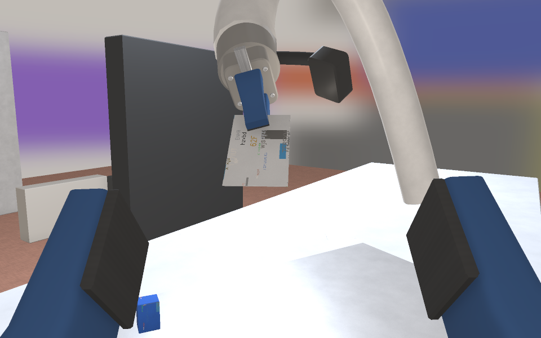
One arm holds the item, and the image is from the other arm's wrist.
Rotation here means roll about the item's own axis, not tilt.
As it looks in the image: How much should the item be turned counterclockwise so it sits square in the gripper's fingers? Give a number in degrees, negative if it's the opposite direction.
9.5
